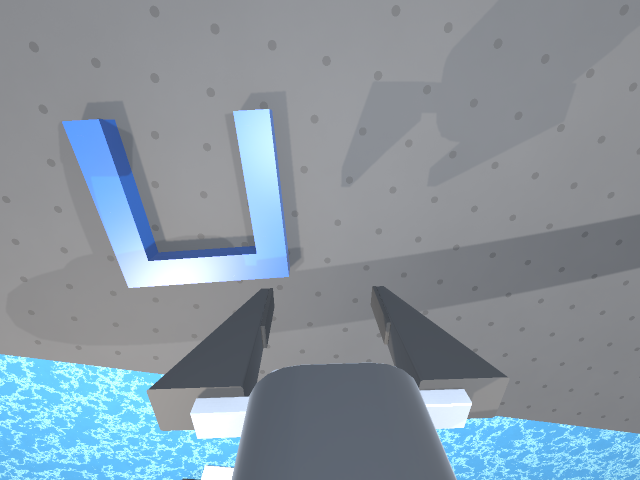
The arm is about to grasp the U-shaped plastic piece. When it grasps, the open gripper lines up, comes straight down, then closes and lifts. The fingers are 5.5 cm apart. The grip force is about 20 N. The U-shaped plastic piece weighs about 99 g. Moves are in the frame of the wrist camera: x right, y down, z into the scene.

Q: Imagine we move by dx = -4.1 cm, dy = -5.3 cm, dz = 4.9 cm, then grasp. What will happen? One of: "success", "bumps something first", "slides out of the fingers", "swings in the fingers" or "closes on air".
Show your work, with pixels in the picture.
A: Open fingertips: [229, 211] and [304, 211]
Their height above the table: 0.8 cm
Way in: clear.
The fingers overlap it by 0.8 cm from their tips.
Width at the pads: 2.2 cm
Once gripped, the pads press on it head-on.
Weight: about 99 g
Center of mass: [198, 222], 5.3 cm horizontally from the middle of where it's gripped
The pads can hold that.
Answer: success

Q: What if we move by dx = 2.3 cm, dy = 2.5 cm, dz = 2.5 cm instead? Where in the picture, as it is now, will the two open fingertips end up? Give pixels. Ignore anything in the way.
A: [316, 326] and [399, 324]

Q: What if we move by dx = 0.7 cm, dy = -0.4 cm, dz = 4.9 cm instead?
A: [294, 277] and [367, 275]

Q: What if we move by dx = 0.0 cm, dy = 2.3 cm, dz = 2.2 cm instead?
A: [279, 326] and [364, 324]

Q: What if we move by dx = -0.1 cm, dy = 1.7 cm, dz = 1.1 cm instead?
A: [275, 321] and [365, 318]
